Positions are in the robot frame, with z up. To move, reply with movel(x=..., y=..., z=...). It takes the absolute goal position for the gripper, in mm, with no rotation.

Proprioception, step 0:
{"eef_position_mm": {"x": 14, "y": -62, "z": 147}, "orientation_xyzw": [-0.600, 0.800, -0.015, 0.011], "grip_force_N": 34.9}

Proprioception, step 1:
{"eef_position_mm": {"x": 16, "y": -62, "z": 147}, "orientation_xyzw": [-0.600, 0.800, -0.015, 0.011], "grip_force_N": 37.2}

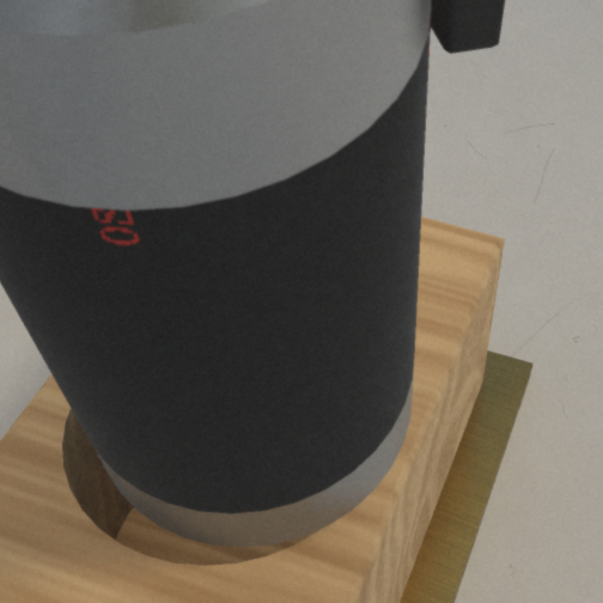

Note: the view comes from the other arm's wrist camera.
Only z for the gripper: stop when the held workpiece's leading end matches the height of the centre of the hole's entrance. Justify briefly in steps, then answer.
Now at {"x": 16, "y": -62, "z": 147}
Move by {"x": 0, "y": 0, "z": -7}
x: 16 + 0 = 16
y: -62 + 0 = -62
z: 147 - 7 = 140
=> movel(x=16, y=-62, z=140)
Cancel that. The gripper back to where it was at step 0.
movel(x=14, y=-62, z=147)
